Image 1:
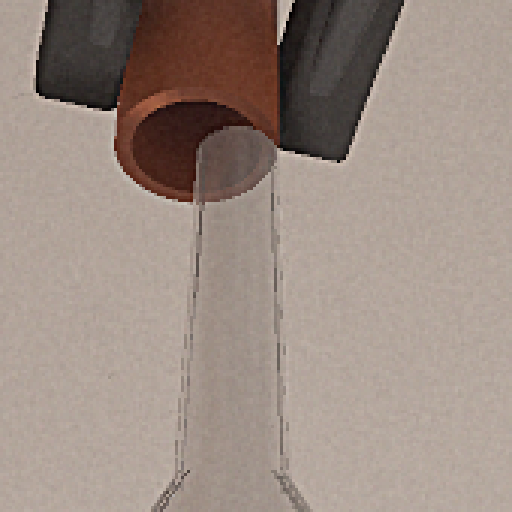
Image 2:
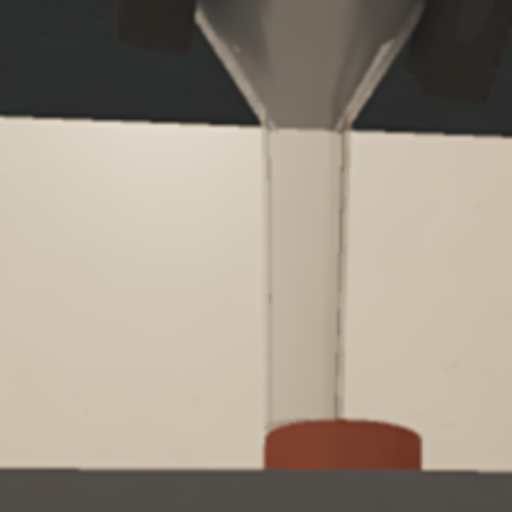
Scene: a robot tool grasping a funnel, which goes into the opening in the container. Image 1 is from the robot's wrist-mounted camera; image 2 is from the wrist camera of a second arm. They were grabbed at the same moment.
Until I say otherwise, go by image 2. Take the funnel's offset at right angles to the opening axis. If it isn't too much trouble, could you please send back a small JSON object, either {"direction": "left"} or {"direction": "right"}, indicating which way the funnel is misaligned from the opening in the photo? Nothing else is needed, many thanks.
{"direction": "left"}

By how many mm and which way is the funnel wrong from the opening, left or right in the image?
5 mm left

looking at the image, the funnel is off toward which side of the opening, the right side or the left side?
the left side

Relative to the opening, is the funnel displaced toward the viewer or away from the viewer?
Toward the viewer

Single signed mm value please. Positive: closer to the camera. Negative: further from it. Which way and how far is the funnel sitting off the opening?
1
